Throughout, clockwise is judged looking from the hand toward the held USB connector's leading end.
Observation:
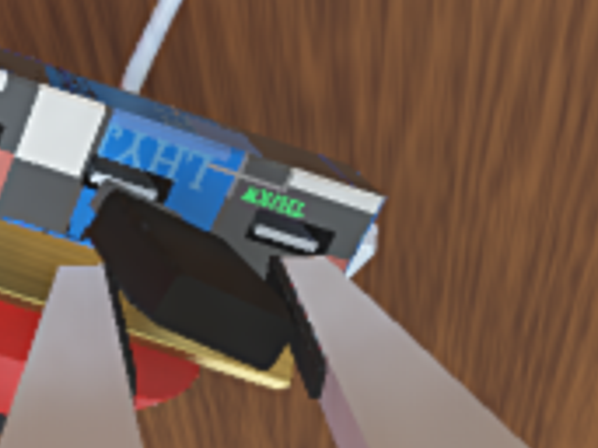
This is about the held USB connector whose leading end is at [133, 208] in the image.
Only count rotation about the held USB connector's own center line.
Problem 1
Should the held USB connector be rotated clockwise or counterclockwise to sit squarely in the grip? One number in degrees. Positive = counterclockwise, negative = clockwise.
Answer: 29
